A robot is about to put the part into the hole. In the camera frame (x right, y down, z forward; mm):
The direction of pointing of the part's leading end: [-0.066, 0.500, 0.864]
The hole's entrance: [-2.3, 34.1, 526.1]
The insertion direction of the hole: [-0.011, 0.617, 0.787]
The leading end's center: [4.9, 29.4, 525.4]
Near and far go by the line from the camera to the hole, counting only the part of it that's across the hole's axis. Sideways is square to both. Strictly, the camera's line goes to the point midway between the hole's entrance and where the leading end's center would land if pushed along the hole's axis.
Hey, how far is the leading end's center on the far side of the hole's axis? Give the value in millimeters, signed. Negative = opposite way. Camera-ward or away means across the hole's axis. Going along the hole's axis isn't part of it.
3.5

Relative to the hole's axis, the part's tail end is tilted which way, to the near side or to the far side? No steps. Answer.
near side

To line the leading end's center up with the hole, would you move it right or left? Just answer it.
left

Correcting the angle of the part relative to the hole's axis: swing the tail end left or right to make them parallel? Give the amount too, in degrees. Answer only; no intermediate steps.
3° left
